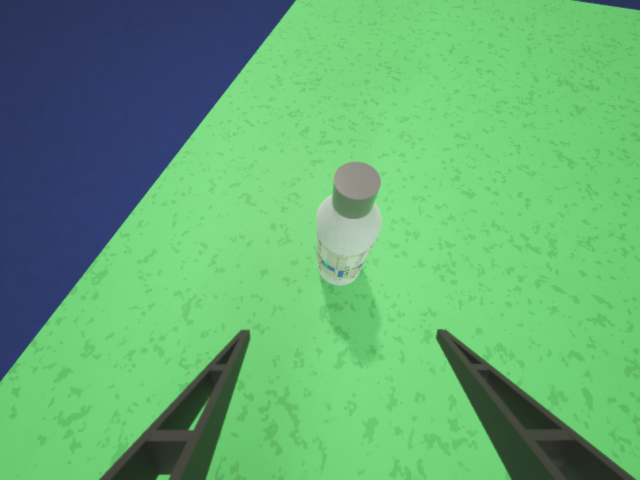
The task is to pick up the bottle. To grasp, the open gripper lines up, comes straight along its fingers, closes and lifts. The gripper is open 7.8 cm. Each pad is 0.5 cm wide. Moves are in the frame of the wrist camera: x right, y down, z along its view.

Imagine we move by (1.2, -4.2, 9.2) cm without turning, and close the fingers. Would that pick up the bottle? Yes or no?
Yes

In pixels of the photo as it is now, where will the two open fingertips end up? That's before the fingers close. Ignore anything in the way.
(298, 236) and (396, 236)

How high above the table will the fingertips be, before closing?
8.9 cm

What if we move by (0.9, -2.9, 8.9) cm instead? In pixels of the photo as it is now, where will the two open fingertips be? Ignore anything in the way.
(293, 252) and (393, 252)
